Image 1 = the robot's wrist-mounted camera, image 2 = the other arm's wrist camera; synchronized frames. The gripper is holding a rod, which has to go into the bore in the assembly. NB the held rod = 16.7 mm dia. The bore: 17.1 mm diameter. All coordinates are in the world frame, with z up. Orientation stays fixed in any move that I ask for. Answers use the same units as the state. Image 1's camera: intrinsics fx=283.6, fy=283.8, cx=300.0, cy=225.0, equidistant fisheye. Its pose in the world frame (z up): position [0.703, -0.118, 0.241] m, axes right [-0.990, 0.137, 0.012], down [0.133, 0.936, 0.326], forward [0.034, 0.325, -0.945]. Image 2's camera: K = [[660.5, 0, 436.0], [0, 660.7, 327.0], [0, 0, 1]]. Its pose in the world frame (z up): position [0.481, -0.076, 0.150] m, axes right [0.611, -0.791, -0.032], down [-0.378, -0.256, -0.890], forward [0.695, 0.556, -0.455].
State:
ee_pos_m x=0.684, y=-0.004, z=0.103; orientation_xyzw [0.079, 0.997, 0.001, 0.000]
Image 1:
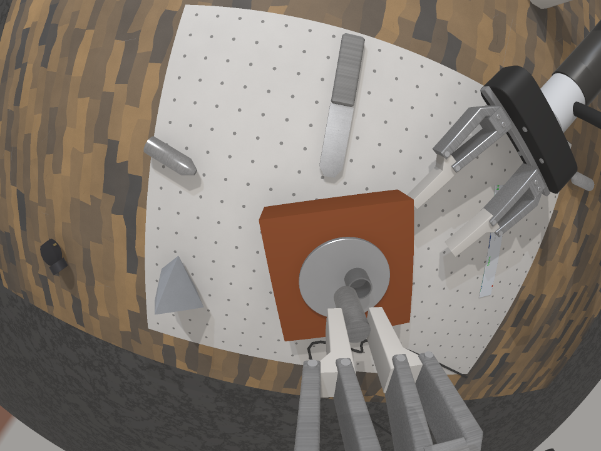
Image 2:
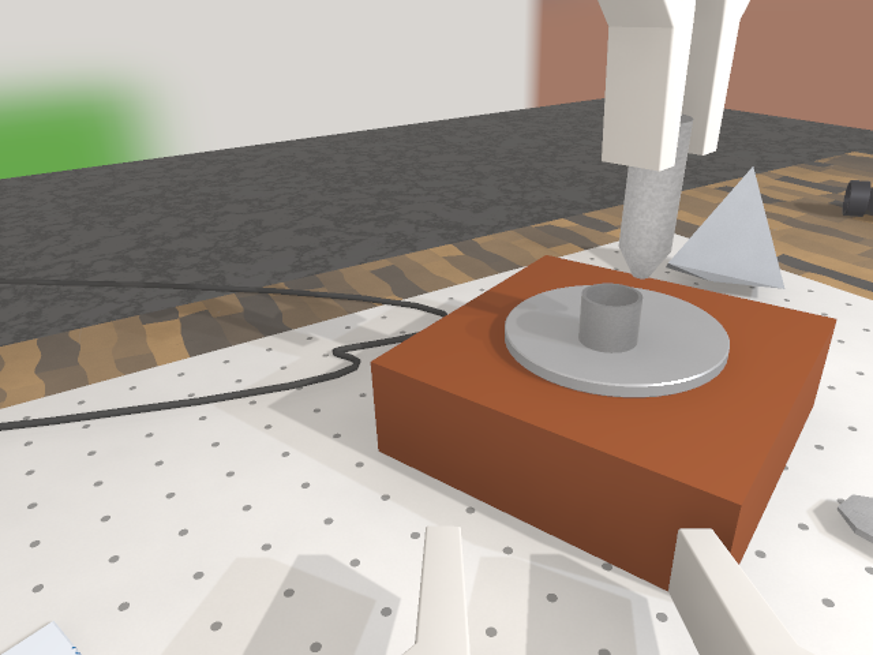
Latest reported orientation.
[0.079, 0.997, 0.001, 0.000]
